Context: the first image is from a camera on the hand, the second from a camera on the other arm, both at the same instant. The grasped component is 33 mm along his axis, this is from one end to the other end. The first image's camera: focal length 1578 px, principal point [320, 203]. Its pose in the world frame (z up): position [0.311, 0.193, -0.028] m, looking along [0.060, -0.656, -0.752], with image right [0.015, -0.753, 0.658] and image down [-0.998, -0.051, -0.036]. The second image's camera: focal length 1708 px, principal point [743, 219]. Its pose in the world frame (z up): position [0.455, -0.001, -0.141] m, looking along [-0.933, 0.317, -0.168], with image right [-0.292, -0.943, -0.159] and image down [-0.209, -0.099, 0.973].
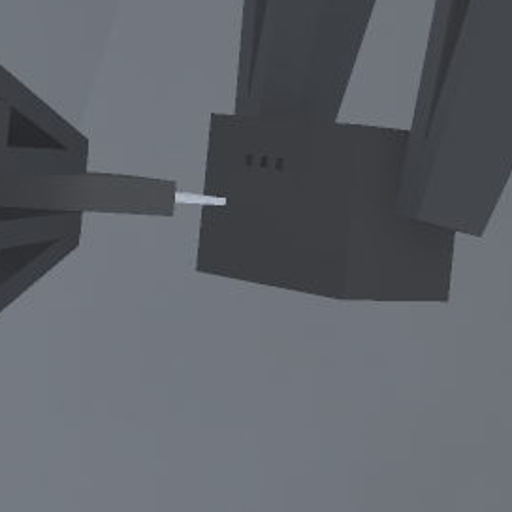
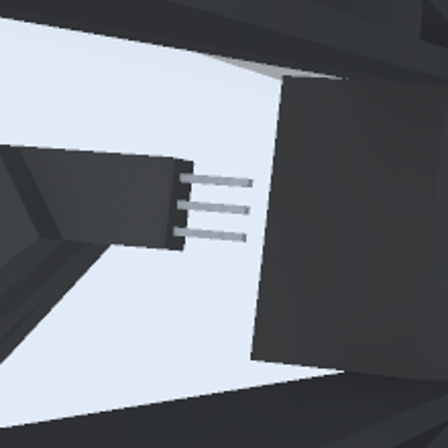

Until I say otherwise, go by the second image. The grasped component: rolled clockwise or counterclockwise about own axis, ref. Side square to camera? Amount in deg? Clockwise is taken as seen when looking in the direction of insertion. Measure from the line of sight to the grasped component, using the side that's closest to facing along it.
counterclockwise, 2°
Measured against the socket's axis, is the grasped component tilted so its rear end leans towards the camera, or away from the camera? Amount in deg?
0°
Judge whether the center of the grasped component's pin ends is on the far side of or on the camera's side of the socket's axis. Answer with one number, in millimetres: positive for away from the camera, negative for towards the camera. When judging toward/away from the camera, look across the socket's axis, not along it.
+4.3
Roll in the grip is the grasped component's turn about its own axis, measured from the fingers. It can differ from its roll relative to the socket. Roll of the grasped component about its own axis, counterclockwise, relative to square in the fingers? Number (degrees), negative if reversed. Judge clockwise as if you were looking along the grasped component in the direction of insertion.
0
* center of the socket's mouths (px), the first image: [262, 161]
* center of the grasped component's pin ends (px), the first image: [208, 199]
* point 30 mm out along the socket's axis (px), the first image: [27, 140]
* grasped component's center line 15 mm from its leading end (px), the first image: [89, 191]
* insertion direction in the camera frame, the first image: [0.73, 0.05, 0.68]
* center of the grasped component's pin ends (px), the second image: [247, 210]
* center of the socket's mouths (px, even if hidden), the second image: [300, 194]
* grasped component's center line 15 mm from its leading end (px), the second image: [112, 199]
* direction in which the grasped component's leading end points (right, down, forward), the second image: [0.95, 0.07, -0.31]
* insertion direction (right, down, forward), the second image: [0.95, 0.07, -0.31]
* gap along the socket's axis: 8.4 mm
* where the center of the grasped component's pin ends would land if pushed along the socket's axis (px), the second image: [325, 216]
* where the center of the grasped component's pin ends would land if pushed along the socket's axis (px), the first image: [268, 203]
